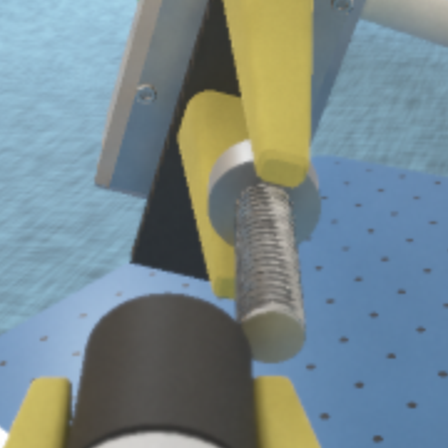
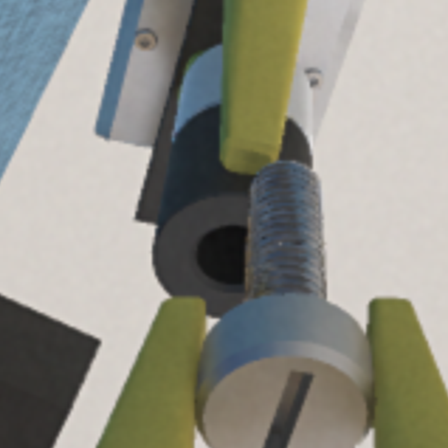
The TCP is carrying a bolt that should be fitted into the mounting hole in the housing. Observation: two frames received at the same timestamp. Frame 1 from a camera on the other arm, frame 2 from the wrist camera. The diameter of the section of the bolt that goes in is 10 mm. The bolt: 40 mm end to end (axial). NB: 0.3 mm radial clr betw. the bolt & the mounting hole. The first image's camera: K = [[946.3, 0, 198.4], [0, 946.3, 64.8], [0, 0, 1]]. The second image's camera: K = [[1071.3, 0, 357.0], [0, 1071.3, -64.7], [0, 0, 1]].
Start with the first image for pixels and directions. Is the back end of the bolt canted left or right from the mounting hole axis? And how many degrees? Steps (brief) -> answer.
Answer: Leading end at [271, 337]
30 mm back along its center line: [264, 213]
If it were straight, that would be at [261, 214]
The difference has a component of 3.5 px right
At about 6.06 px/mm, that's 3.5 / 6.06 = 0.6 mm
Its back end leans asin(0.6 / 30) = 1° that way, so its leading end points left
Answer: right, 1°
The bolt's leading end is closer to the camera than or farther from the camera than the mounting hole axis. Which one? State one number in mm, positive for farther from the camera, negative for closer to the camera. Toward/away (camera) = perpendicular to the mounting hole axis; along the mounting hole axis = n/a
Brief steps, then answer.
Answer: The first image: leading end at [271, 337], mounting hole at [168, 358]
The second image: leading end at [286, 188], mounting hole at [233, 259]
Let g be the gap along the axis, d the offset away from the first image's camera, and s the offset to the right in the first image
s ≈ 14.1 mm
In the first image it looks 3.5 mm out along the axis: 0.67 g - 0.74 d + 0.06 s = 3.5
In the second image it looks 6.4 mm across the axis (right is positive): -0.98 d + 0.22 s = 6.4
Solving: g = 0.2 mm, d = -3.4 mm
Answer: -3.4
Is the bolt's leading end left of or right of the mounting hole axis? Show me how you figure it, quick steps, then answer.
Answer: Leading end at [271, 337], mounting hole at [168, 358]
Gap along the axis ≈ 0.2 mm
Pushed straight in, it lands at [271, 338]
Its miss has a component of 102.8 px right
Scale that way ≈ 7.29 px/mm
Offset = 102.8 / 7.29 = 14.1 mm
Answer: right
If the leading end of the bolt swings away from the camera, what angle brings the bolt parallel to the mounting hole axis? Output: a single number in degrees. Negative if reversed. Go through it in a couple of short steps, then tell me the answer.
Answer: Leading end at [271, 337]
30 mm back along its center line: [264, 213]
If it were straight, that would be at [261, 214]
The difference has a component of 0.7 px closer to the camera
At about 5.1 px/mm, that's 0.7 / 5.1 = 0.1 mm
Its back end leans asin(0.1 / 30) = 0° that way
Answer: 0
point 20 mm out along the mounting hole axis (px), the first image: [174, 269]
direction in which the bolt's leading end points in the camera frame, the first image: [-0.03, 0.42, -0.91]
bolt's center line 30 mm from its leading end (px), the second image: [285, 350]
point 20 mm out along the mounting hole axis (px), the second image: [224, 368]
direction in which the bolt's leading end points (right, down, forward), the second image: [-0.06, -0.39, 0.92]
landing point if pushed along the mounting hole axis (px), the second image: [286, 187]
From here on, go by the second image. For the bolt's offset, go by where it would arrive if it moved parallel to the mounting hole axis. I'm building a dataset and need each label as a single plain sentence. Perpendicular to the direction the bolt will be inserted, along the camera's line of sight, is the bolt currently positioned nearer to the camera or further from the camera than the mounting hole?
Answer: It is positioned nearer to the camera.
